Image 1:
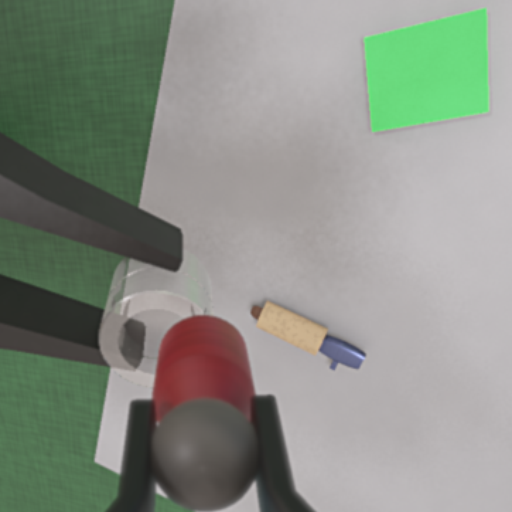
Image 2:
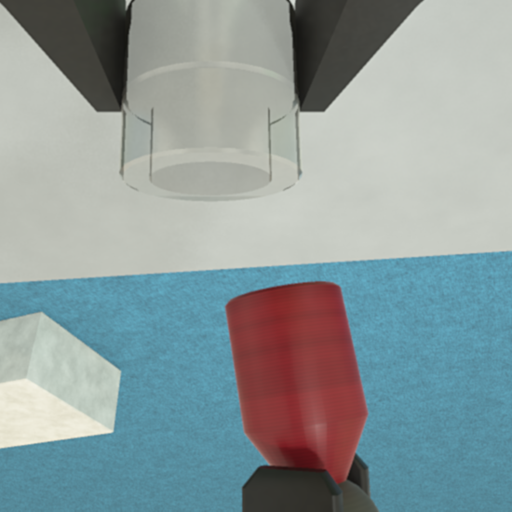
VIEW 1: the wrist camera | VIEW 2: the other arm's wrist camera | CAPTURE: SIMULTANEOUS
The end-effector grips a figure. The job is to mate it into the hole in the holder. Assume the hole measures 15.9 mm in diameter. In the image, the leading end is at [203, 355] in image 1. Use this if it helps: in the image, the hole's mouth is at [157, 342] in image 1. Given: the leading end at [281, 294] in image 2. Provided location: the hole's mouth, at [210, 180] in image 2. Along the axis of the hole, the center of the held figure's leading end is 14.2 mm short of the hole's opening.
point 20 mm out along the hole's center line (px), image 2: [210, 338]
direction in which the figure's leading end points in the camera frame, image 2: [-0.14, -0.93, 0.34]
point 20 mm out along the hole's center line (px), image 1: [151, 407]

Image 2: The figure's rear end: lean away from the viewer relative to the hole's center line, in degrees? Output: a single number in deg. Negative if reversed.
-3.9
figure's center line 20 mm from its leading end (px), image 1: [204, 415]
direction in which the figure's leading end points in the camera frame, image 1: [0.01, -0.37, 0.93]
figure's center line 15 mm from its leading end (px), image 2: [303, 413]

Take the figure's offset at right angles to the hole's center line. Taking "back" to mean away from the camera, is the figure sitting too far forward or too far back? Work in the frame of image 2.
too far back

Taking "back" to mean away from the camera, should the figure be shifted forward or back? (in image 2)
forward

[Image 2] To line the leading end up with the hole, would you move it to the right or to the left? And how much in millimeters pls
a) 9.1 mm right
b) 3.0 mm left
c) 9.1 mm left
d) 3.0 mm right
c

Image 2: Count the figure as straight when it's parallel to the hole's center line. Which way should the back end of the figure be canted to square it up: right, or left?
It should be canted left.
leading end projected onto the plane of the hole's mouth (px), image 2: [278, 191]
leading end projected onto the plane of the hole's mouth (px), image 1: [201, 314]

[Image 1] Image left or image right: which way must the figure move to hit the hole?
Image left

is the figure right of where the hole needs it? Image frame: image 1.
yes
